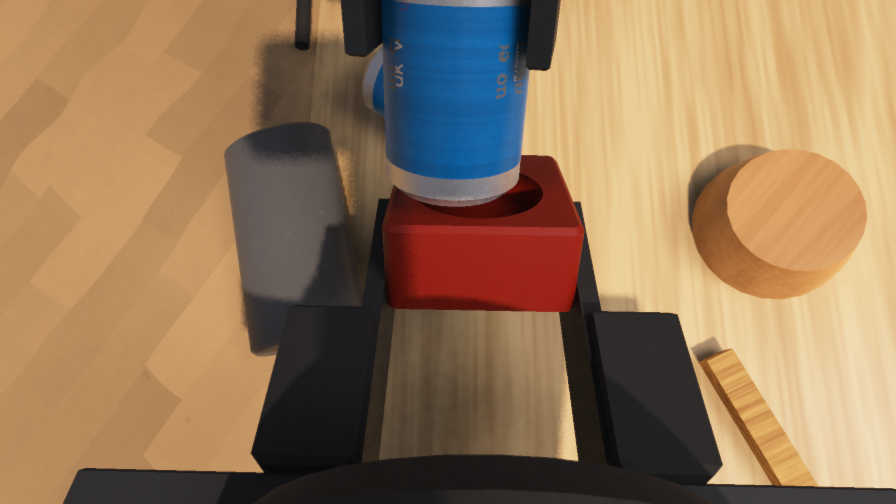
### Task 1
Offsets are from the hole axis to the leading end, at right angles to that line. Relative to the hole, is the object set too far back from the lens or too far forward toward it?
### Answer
Too far forward toward the lens, 5.3 mm.

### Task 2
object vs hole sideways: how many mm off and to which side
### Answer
4.5 mm, left

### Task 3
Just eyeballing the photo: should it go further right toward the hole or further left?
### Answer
It should go further right.

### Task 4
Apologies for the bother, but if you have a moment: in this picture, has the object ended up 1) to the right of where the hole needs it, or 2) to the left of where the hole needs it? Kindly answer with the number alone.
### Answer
2
